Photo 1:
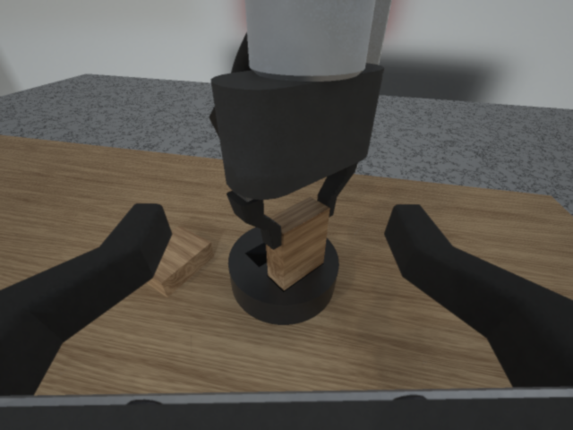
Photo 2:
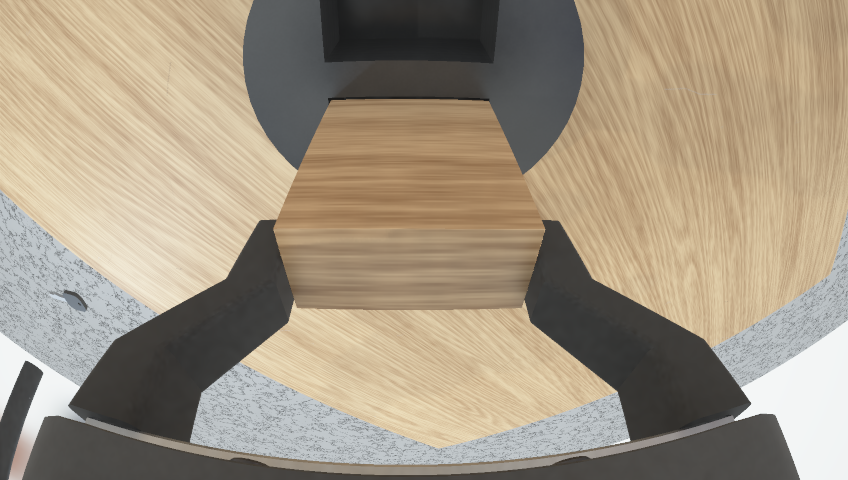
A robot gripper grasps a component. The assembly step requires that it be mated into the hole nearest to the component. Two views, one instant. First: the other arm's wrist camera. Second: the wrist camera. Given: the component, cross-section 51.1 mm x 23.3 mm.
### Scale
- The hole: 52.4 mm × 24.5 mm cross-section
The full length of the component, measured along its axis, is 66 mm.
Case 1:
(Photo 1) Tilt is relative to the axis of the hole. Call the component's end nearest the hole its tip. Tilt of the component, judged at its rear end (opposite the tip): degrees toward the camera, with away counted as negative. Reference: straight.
-2°
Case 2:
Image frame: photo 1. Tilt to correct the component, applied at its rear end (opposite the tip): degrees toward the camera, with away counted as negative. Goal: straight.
2°
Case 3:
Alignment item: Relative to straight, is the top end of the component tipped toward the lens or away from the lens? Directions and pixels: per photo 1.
The top end is tipped 2° away from the lens.
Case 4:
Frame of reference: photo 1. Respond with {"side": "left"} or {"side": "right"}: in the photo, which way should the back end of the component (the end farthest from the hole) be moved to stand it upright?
{"side": "right"}
